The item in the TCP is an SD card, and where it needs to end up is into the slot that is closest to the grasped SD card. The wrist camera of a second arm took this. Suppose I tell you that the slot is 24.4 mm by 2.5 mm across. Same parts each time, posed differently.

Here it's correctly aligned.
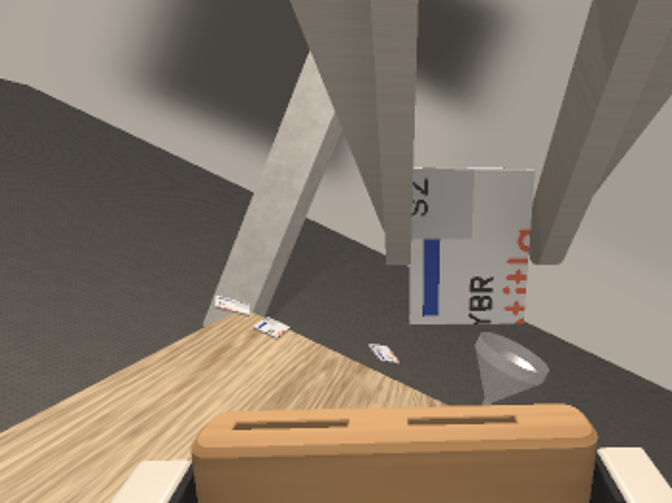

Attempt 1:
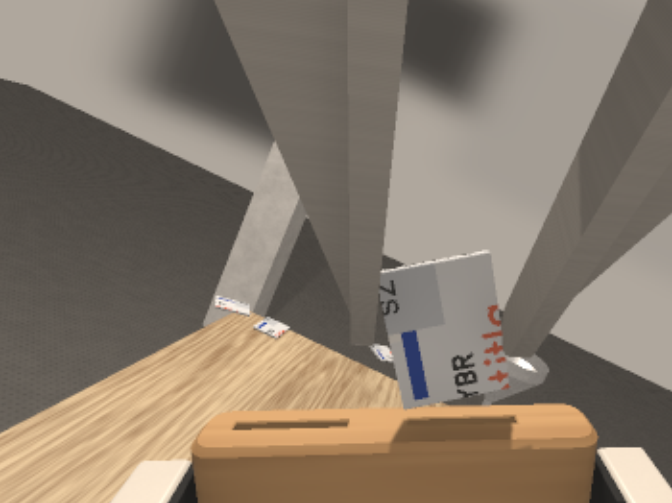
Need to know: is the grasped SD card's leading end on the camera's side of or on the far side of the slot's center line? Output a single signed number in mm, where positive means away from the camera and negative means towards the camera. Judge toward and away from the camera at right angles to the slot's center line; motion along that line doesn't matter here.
+1.3
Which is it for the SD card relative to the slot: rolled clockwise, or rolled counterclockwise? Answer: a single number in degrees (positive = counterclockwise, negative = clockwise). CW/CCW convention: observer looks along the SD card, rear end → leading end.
+2
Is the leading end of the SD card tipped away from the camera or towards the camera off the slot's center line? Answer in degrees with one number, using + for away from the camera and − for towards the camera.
+2
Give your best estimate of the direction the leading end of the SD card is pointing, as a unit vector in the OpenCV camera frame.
[0.17, 0.95, 0.27]
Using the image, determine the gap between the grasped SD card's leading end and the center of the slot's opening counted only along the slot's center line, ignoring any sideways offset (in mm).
4.9 mm

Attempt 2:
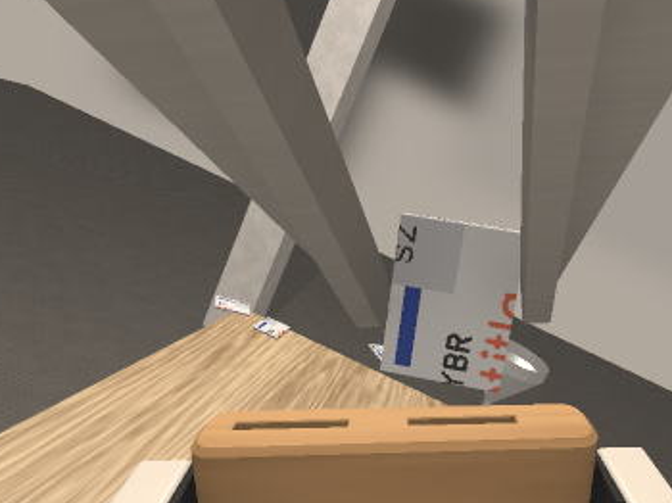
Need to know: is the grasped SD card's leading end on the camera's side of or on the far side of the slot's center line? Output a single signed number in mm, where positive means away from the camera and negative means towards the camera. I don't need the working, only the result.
-7.5
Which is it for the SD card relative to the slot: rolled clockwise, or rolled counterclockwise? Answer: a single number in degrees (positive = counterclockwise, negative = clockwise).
-11
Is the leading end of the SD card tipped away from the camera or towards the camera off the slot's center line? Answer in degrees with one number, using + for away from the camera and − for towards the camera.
-5
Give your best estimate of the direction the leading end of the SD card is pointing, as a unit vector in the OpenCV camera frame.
[-0.15, 0.97, 0.19]
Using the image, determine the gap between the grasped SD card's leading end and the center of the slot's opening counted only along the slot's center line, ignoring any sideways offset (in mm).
14.0 mm

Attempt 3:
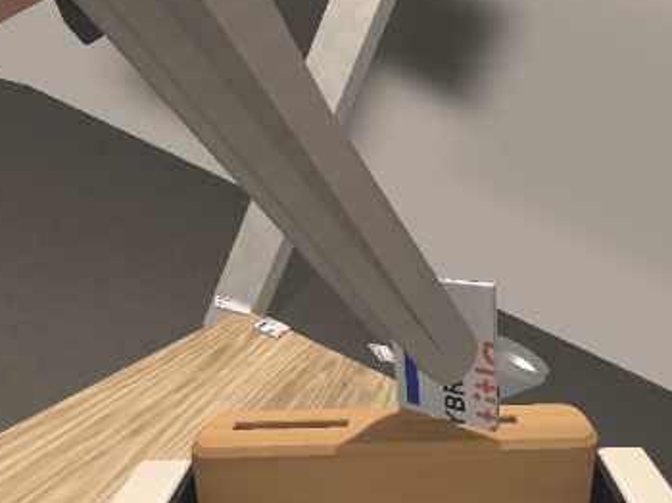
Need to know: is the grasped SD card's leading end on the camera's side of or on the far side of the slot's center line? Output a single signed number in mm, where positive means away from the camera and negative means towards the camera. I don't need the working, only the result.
-1.2
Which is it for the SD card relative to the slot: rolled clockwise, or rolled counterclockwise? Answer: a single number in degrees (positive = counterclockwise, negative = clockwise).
-32
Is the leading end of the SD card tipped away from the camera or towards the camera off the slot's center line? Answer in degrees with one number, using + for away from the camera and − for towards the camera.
+1
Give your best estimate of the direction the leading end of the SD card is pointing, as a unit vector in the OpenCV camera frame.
[0.06, 0.96, 0.26]
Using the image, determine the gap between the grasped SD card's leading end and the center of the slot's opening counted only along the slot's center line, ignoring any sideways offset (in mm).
1.4 mm

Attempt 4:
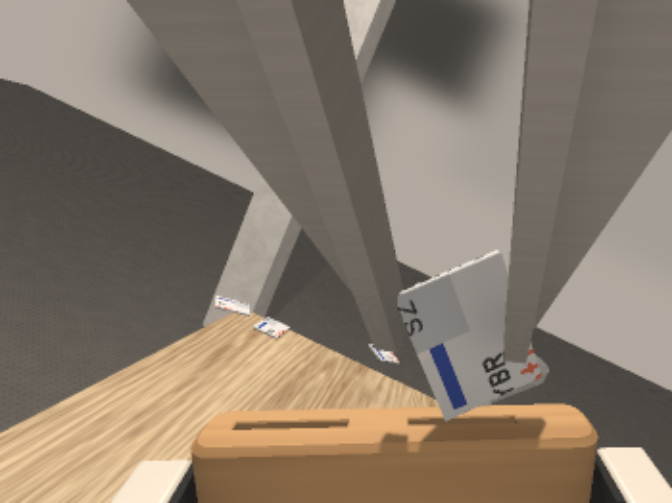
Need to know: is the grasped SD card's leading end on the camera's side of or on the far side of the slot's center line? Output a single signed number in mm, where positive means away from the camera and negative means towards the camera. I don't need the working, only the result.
+3.2
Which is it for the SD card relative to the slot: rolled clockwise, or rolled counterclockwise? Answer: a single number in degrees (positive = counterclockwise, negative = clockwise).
+9
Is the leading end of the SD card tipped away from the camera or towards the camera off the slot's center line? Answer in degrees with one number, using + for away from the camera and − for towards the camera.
+7
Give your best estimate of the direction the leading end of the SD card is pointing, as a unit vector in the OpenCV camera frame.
[0.34, 0.89, 0.31]
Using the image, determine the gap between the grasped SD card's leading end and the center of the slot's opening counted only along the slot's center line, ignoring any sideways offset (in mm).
4.4 mm

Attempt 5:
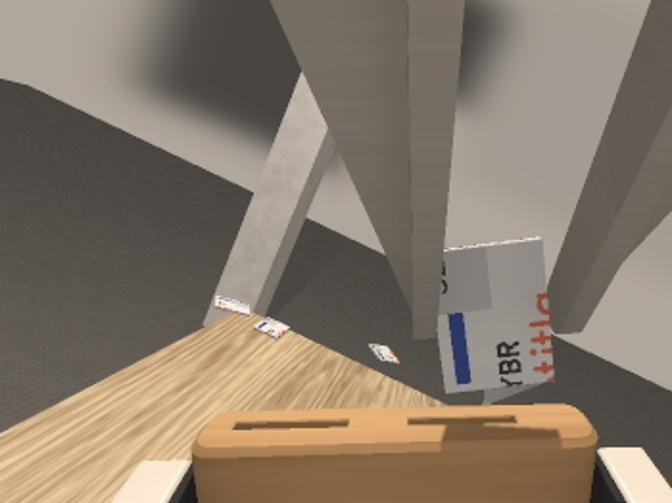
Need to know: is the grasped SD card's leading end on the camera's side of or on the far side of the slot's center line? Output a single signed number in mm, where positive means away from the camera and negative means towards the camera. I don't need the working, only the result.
+2.1
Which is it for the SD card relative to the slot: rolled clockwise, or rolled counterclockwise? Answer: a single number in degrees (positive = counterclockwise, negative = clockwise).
-4
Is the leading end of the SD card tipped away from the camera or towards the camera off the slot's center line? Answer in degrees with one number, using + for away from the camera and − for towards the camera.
-2
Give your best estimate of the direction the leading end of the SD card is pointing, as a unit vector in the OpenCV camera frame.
[0.13, 0.97, 0.20]
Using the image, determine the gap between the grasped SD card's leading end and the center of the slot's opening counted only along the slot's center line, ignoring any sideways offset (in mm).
8.1 mm

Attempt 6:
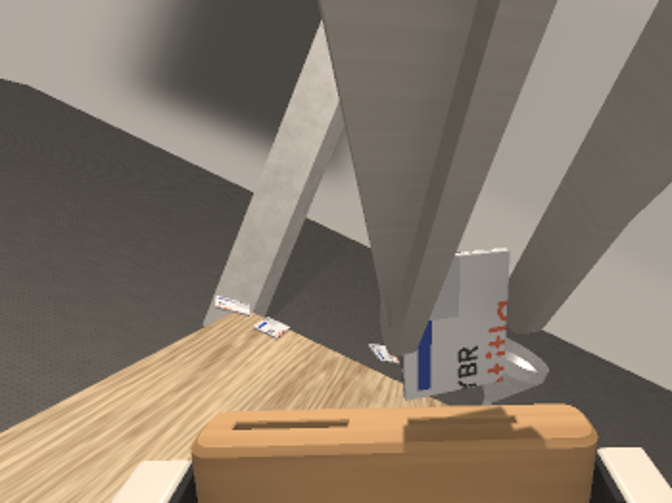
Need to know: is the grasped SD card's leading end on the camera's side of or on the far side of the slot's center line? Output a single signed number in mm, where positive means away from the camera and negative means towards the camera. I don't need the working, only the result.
+3.6
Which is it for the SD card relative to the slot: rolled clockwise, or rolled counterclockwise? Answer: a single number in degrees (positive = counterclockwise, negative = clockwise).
+17
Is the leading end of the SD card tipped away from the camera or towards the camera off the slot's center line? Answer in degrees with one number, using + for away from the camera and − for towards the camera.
+2
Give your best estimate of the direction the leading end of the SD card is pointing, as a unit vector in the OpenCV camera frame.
[0.00, 0.96, 0.29]
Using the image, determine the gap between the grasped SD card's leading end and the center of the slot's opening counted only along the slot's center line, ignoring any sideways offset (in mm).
5.7 mm

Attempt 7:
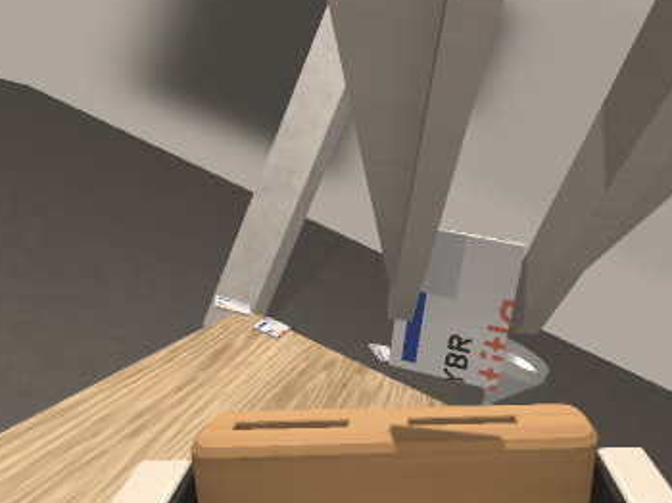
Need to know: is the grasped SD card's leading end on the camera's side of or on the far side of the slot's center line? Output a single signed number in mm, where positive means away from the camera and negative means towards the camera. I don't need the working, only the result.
+0.3
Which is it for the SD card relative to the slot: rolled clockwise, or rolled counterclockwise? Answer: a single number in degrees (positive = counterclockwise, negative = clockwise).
-16
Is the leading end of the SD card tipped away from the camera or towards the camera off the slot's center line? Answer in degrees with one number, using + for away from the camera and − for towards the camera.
-1
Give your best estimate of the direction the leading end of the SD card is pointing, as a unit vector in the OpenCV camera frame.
[-0.15, 0.96, 0.24]
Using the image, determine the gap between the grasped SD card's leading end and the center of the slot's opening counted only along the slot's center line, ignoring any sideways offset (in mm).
10.6 mm
